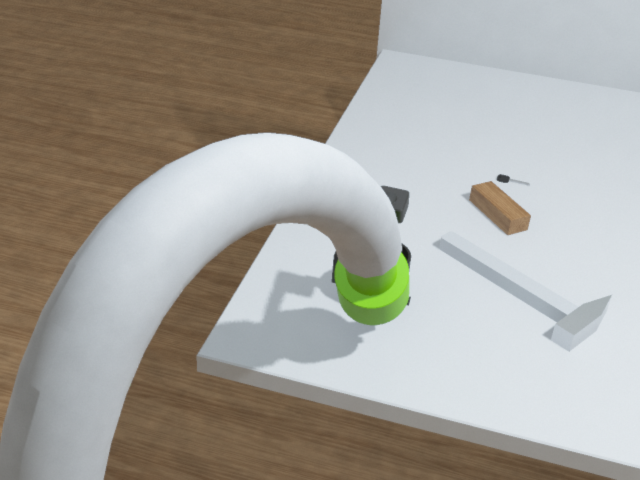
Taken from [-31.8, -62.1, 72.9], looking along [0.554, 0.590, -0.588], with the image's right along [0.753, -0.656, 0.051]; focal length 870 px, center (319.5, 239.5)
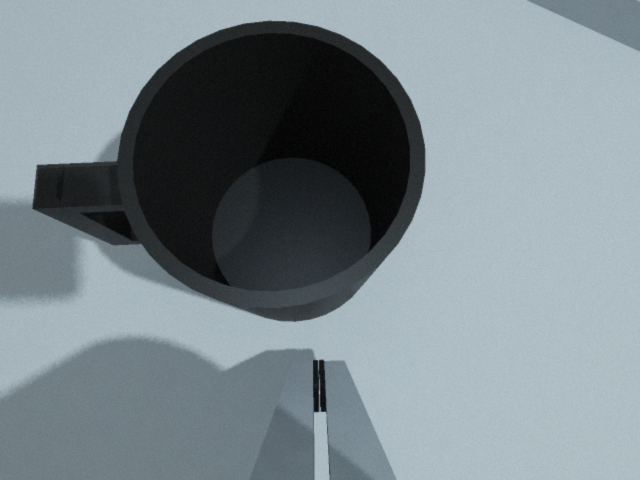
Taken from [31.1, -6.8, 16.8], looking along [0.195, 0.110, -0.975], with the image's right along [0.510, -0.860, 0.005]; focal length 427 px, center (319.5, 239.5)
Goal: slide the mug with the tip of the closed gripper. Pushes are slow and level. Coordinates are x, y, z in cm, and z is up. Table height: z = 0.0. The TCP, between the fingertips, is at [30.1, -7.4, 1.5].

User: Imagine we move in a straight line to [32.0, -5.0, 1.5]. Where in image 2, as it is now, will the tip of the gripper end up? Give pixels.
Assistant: [288, 288]

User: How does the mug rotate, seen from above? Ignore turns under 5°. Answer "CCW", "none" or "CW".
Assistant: none

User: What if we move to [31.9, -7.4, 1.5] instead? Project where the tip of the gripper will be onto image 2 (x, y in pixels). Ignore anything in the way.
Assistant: [344, 327]

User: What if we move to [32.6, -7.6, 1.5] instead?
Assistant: [357, 310]

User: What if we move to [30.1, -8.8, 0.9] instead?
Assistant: [352, 391]

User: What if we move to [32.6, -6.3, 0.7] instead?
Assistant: [327, 296]
